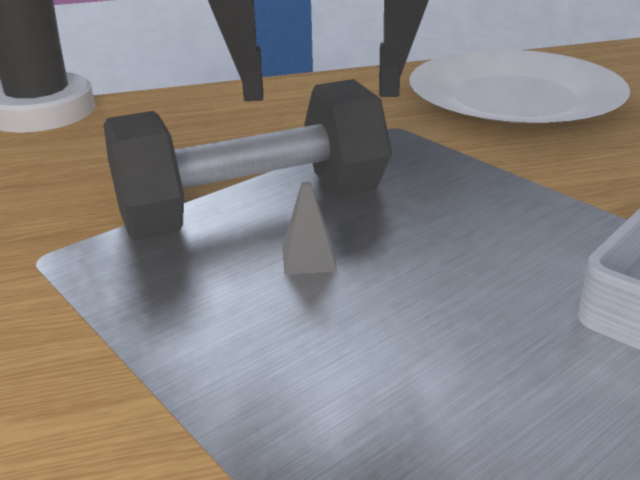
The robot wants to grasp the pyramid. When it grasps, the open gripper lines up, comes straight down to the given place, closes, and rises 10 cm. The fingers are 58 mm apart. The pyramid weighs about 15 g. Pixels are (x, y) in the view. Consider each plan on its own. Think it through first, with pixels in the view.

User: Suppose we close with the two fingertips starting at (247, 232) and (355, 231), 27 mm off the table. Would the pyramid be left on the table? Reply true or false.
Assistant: Way in: clear.
Between the pads: nothing. They close 6 mm to the side of it.
Answer: true

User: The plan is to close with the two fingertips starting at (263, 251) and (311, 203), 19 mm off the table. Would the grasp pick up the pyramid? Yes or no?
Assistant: Way in: clear.
The fingers overlap it by 9 mm from their tips.
They meet a corner or a slope.
That's too steep for friction to hold.
Answer: No

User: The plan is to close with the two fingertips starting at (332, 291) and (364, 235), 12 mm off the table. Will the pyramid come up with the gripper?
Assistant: Way in: clear.
Between the pads: nothing. They close 12 mm to the side of it.
Answer: No
